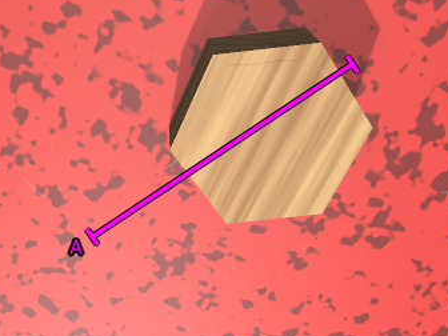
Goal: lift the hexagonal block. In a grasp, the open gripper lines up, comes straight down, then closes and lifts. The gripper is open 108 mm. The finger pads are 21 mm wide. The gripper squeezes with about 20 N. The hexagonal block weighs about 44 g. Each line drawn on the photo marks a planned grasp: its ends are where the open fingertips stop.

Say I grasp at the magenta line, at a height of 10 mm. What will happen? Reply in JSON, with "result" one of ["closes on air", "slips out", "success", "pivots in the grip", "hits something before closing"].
{"result": "success"}
